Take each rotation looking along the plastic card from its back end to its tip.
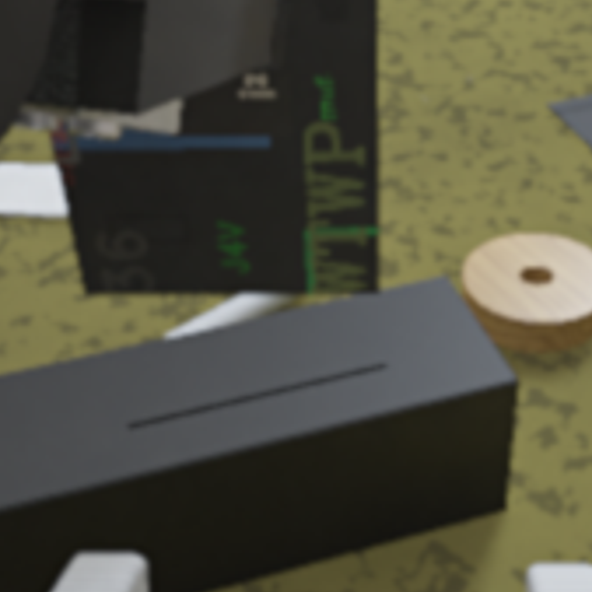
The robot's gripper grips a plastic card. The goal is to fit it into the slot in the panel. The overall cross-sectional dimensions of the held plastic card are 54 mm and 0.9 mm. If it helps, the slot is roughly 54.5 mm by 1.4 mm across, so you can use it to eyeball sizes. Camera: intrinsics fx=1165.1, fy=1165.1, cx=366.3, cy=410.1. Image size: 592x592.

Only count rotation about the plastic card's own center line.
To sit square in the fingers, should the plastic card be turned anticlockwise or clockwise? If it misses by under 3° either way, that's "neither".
clockwise

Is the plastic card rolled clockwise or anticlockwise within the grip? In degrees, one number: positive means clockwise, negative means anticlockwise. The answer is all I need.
-25
